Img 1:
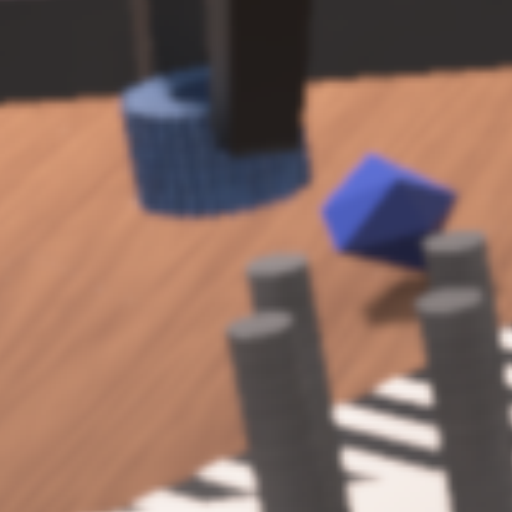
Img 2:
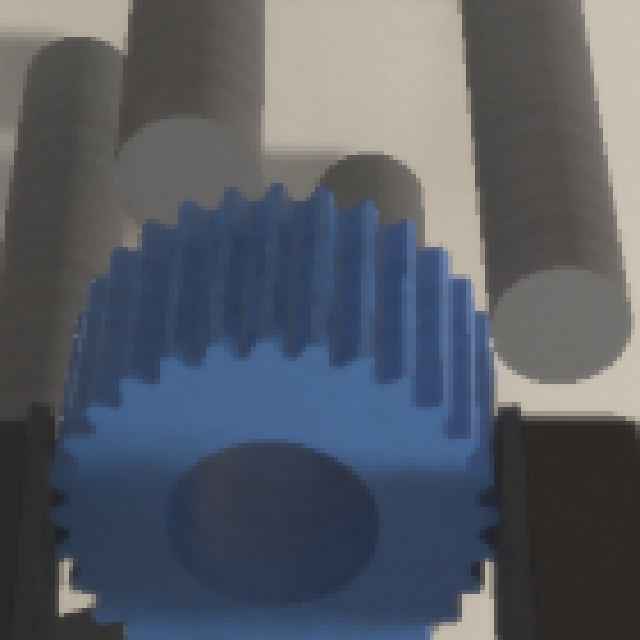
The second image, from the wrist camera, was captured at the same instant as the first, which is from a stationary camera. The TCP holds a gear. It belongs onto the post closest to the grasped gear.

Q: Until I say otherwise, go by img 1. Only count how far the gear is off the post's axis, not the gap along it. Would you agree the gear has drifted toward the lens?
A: No

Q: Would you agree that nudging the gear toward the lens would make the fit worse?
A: No

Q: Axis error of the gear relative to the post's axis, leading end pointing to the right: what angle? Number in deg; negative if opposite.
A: -1

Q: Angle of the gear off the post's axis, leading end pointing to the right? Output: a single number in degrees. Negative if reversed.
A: -1
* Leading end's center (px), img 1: [226, 189]
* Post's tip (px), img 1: [258, 324]
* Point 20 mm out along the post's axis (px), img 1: [236, 204]
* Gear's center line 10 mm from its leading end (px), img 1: [215, 129]
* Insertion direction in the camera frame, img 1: [0.10, 0.94, 0.33]
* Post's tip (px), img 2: [187, 181]
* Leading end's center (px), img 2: [283, 363]
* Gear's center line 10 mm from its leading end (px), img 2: [277, 458]
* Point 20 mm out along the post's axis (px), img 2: [177, 348]
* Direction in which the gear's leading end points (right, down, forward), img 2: [0.04, -0.65, 0.76]
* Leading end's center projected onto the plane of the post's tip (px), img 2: [285, 190]
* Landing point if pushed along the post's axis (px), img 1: [249, 312]

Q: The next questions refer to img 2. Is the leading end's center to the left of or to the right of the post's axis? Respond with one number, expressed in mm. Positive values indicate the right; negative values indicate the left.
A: 6.9

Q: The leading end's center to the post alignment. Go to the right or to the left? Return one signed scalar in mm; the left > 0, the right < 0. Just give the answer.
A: 6.9
